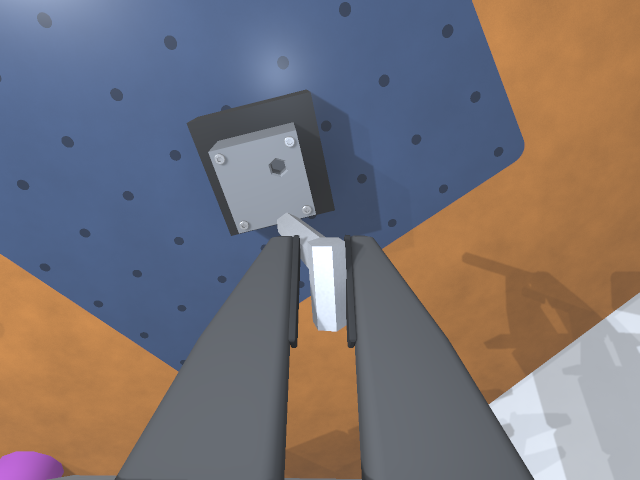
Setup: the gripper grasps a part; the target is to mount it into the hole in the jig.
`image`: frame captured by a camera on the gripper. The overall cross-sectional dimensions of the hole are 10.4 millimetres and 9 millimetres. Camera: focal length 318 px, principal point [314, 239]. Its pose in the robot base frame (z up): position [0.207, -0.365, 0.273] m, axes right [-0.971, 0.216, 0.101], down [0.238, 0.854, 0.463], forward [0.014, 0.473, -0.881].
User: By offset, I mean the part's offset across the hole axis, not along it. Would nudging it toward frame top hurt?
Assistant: Yes
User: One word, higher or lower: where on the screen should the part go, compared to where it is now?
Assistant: lower
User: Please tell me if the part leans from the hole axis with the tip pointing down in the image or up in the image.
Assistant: down
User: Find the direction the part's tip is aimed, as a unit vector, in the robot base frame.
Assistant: [0.23, 0.19, -0.96]
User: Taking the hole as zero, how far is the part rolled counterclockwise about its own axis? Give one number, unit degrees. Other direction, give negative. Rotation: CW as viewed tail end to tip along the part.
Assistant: -11
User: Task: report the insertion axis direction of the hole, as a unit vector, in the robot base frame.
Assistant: [0.00, 0.00, -1.00]
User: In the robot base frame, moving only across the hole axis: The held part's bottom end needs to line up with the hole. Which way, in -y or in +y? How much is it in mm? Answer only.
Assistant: 0 mm
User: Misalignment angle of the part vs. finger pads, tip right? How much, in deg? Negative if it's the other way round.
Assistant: -17
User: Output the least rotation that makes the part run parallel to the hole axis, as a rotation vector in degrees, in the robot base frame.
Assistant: [-11, 13, 0]
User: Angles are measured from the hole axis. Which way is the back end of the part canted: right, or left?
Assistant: It's canted right.
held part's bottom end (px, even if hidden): [287, 224]
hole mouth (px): [278, 167]
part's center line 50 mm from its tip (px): [327, 261]
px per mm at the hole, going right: 1.6
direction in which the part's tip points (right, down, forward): [-0.28, -0.23, 0.93]
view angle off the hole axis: 15°
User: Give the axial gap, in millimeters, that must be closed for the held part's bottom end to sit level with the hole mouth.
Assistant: Can't tell exactly when looking along the axis: about 75 to 97 mm. A side view would help.
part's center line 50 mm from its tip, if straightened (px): [292, 306]
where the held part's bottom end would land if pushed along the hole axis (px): [283, 165]
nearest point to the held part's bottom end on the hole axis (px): [278, 226]
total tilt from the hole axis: 17°
